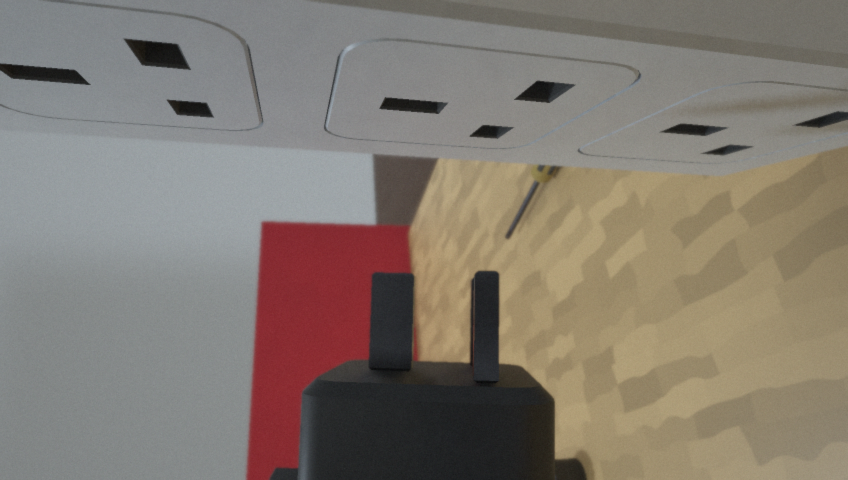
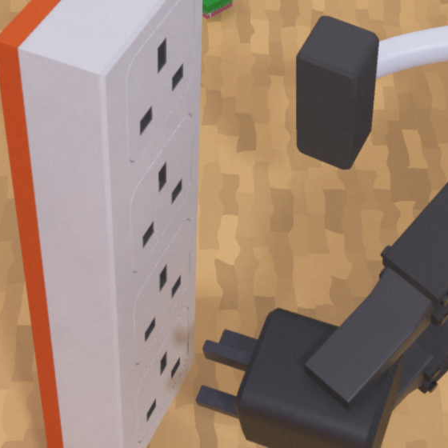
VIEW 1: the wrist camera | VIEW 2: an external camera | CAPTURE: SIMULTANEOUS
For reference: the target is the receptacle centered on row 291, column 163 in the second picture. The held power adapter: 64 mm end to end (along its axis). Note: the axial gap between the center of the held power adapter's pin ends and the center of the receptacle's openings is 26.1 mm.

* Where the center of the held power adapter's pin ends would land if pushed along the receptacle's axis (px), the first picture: (434, 139)
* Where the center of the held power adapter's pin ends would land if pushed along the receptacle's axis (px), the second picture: (139, 330)
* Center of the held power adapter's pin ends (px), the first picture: (433, 273)
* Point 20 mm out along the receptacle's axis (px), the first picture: (458, 234)
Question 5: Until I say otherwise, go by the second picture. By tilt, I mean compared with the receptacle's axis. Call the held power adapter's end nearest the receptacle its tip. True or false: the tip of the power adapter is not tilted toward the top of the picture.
True
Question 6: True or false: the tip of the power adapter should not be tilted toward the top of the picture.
False
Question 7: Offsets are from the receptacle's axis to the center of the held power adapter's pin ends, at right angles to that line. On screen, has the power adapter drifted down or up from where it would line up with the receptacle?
Down
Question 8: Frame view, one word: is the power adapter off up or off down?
down
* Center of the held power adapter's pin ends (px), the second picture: (207, 356)
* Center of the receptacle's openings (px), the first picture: (458, 109)
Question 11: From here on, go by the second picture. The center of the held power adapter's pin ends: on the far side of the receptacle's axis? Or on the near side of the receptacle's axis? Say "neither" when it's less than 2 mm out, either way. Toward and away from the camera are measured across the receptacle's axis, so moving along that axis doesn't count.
Near side
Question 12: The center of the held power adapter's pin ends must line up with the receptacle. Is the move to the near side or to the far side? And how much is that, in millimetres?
Far side, 10.1 mm
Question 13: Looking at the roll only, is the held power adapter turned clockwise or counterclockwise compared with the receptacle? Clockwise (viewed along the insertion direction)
Counterclockwise
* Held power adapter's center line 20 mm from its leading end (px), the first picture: (430, 380)
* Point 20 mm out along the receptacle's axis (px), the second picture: (213, 309)
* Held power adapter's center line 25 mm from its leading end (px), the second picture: (275, 378)
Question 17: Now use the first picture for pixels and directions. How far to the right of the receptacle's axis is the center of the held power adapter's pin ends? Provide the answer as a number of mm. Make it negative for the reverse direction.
-4.2
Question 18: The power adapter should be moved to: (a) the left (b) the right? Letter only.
b
